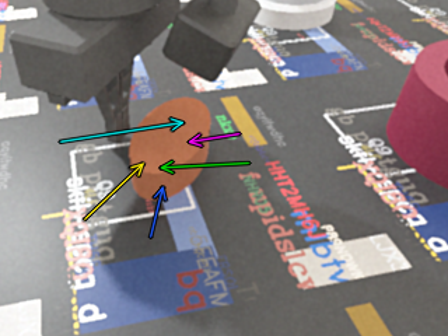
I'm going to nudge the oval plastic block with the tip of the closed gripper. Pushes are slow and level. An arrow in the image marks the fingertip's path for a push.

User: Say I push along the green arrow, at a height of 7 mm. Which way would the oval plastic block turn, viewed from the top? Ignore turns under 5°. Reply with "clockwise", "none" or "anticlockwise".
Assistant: clockwise
